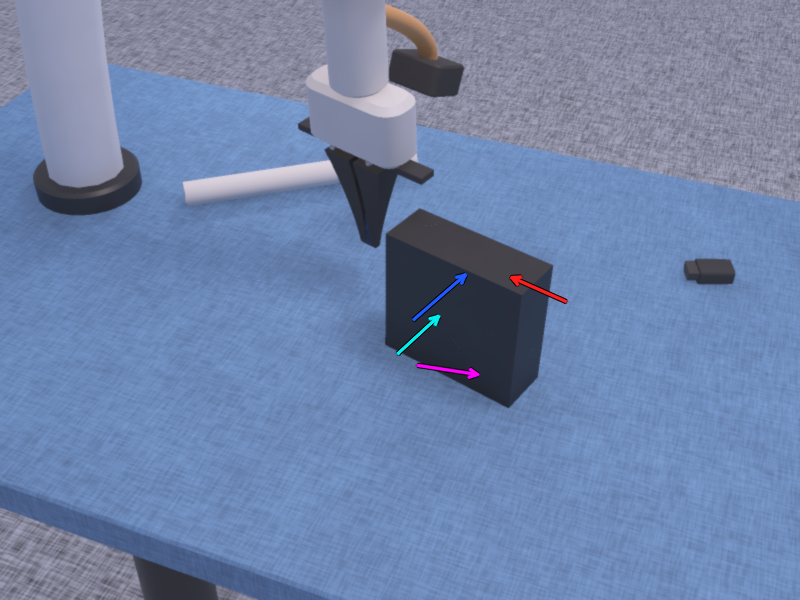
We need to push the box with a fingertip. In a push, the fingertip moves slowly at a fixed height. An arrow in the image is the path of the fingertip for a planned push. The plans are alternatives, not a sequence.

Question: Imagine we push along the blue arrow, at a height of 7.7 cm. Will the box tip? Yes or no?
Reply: Yes

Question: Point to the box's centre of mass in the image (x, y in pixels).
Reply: (463, 307)

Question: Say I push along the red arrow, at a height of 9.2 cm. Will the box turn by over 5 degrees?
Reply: No
